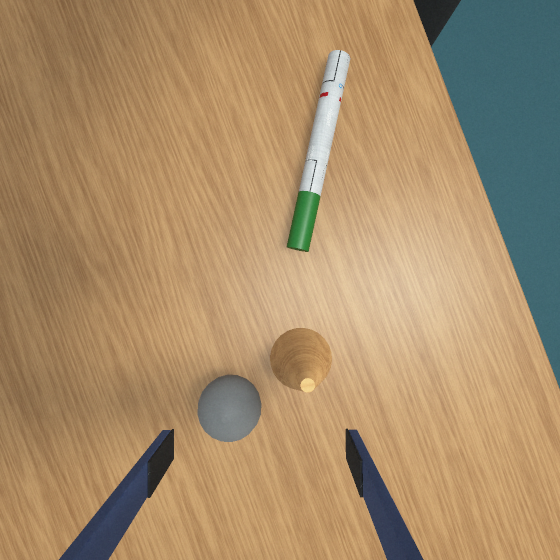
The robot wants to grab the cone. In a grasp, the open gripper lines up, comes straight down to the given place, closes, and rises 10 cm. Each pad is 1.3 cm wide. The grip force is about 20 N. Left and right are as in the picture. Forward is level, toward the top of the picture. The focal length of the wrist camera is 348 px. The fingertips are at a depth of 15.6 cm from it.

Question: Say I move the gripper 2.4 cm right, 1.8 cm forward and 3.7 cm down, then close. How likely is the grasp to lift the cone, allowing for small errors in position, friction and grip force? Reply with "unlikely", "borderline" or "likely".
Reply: likely

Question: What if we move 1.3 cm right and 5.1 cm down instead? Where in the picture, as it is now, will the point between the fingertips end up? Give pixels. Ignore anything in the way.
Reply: (287, 403)

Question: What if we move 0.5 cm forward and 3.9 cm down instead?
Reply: (264, 401)

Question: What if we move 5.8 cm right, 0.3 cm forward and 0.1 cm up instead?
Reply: (389, 437)

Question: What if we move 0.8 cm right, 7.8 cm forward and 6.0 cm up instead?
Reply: (276, 262)

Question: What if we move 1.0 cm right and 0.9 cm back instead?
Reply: (281, 463)

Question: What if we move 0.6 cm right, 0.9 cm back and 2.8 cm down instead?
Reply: (274, 436)

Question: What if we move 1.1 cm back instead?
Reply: (259, 468)

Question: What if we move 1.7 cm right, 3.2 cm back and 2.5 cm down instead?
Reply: (296, 482)
